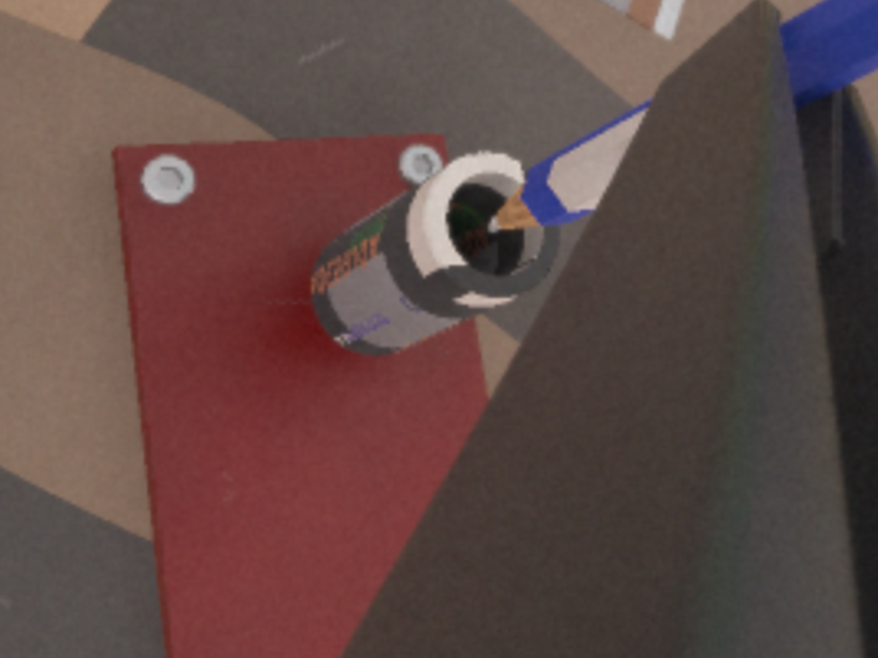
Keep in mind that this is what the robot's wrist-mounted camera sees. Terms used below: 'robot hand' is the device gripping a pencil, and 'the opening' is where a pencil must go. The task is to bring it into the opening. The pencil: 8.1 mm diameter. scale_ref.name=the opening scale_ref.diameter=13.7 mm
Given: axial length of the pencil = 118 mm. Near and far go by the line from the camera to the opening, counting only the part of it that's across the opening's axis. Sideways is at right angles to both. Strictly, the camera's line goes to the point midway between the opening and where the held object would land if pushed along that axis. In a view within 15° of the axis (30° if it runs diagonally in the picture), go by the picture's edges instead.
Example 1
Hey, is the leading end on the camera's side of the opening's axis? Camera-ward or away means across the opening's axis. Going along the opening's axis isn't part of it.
yes

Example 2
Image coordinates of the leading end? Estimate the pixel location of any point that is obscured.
(490, 227)

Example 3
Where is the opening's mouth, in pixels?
(495, 223)

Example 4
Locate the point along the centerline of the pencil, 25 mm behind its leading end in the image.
(593, 172)

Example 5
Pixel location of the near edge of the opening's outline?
(453, 247)

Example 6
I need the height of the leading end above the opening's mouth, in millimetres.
2.0

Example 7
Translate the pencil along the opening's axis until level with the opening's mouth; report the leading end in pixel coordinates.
(483, 231)

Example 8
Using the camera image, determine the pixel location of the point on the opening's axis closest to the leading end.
(503, 219)

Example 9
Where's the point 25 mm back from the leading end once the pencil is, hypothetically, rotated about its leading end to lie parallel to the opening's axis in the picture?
(594, 169)
